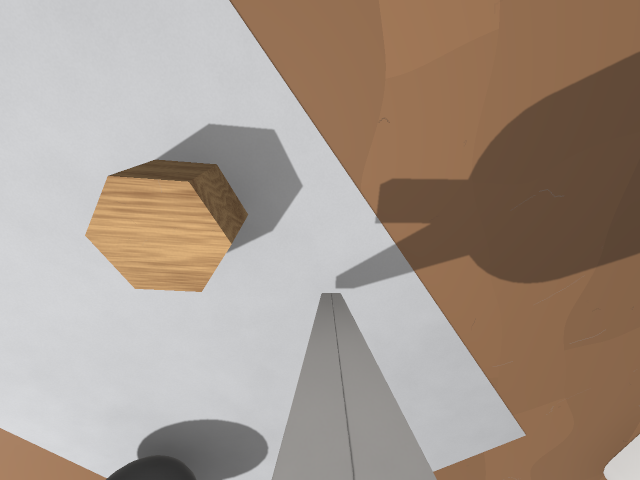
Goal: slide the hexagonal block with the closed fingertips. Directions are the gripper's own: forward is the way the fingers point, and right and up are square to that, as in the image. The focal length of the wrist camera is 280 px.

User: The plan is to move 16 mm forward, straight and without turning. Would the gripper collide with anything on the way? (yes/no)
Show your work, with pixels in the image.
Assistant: Path of the gripper's tip: [330, 297] to [328, 277]
Height above the table: 7 mm to -9 mm
After 7 mm, a finger hits the table at [336, 283].
Answer: yes
